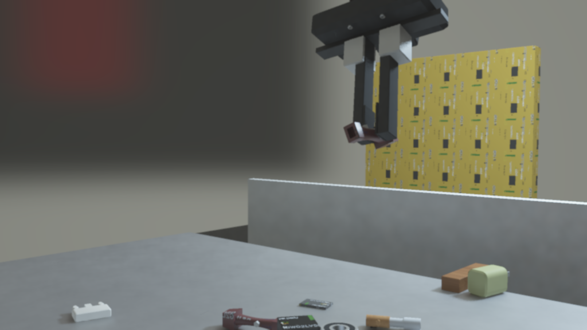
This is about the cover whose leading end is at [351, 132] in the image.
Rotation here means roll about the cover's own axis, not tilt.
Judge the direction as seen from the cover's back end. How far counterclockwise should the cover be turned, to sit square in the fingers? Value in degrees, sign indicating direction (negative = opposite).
14
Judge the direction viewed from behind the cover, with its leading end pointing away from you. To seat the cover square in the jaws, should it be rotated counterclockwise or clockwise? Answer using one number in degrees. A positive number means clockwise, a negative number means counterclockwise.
-14
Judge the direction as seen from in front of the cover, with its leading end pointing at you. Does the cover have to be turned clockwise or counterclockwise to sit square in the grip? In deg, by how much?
14 deg clockwise
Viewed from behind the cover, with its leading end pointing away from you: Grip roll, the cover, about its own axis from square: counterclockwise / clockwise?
Clockwise
